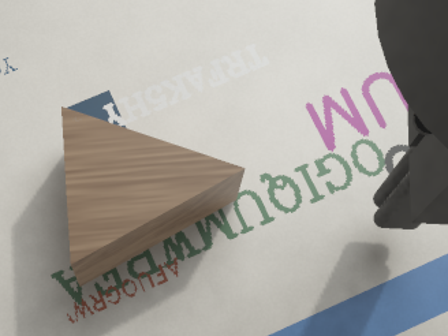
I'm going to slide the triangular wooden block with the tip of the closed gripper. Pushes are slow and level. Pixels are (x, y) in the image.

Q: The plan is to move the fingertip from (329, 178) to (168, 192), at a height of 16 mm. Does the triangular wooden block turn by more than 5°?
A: No
